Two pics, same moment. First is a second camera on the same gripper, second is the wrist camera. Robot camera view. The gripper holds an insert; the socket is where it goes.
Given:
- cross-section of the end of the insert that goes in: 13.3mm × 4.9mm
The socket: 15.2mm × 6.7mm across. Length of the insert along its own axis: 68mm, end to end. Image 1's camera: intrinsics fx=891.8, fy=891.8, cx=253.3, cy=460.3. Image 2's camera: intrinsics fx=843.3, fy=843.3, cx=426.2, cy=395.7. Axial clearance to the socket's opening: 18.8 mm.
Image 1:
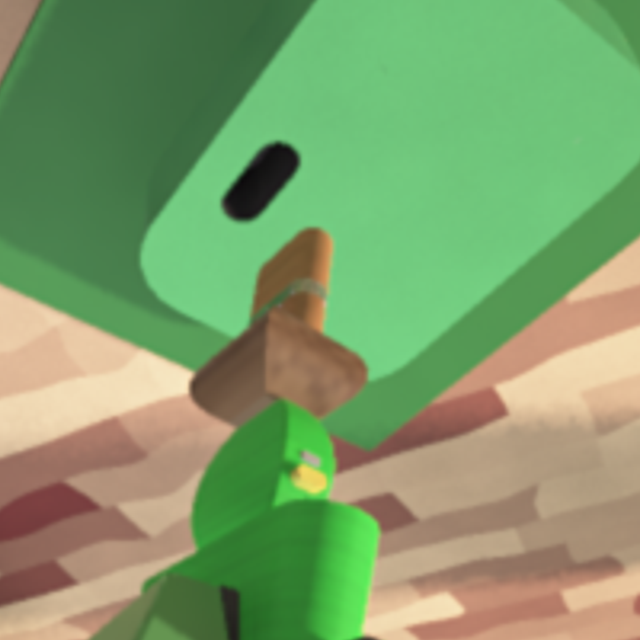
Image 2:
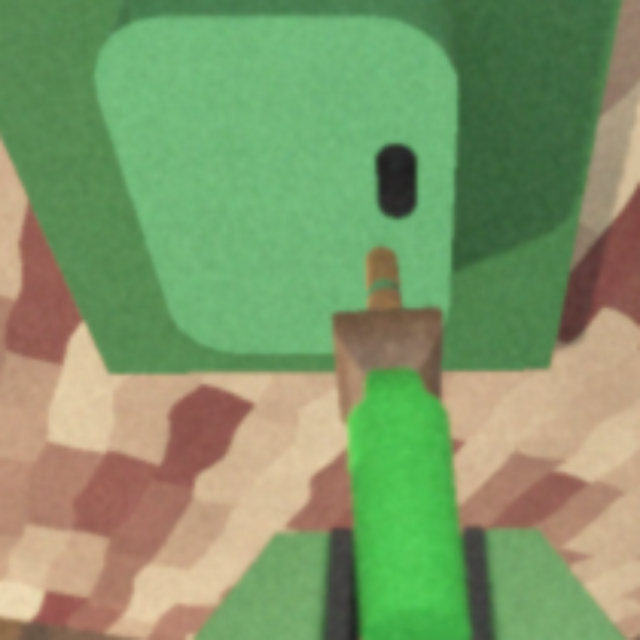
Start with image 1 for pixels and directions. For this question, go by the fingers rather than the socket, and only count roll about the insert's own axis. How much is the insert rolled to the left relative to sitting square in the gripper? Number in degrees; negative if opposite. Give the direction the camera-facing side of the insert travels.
+0.3
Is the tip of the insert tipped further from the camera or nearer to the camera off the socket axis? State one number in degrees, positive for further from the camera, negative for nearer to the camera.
-5.5
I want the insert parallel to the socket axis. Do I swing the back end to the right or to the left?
right
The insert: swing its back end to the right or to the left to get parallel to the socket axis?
right
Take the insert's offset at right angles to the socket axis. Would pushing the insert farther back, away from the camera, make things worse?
No
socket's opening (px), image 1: x=259, y=183
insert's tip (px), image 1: x=294, y=257
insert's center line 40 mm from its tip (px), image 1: x=253, y=526
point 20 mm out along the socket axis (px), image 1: x=263, y=274
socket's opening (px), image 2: x=396, y=182
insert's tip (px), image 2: x=382, y=281
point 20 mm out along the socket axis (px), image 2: x=396, y=268
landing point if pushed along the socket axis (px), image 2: x=383, y=201
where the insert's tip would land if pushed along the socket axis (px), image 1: x=288, y=172
